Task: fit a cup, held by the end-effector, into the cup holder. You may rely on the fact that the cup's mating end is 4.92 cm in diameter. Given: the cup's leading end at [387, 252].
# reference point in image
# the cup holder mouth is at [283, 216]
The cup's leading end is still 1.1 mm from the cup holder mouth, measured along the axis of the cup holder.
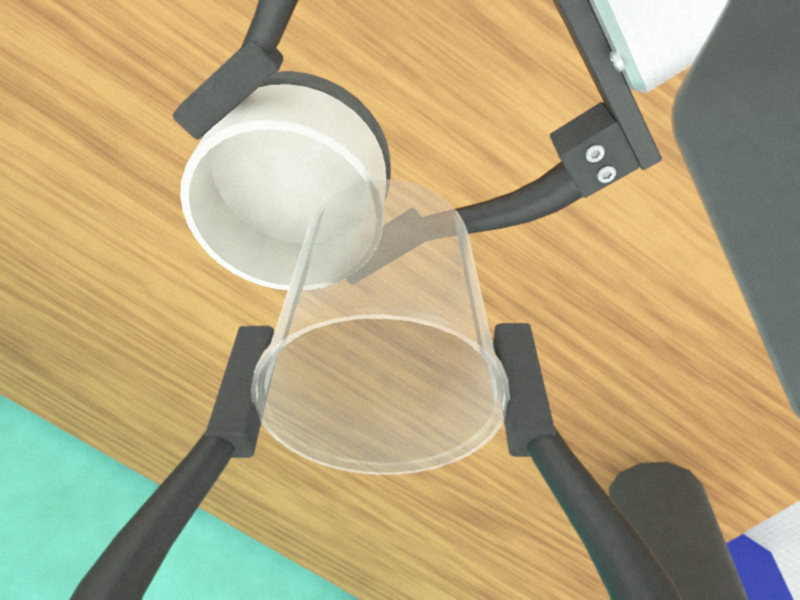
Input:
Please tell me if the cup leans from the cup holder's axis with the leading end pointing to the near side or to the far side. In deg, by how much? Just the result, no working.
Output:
Far side, 1°
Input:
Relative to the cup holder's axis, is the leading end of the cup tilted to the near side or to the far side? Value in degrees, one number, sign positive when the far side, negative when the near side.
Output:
1
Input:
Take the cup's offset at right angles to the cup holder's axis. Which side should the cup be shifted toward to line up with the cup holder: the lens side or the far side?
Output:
the lens side
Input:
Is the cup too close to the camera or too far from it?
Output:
Too far
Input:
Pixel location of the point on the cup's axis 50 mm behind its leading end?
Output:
[381, 381]
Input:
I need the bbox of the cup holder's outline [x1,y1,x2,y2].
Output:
[188, 129, 376, 286]
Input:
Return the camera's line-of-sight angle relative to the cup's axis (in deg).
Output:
37°
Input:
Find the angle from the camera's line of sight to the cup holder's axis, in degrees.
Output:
36°
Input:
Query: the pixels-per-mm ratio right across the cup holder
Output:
3.5
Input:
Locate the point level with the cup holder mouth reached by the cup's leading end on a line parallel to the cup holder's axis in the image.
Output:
[387, 249]
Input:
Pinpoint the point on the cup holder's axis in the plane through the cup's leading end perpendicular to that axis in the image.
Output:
[283, 219]
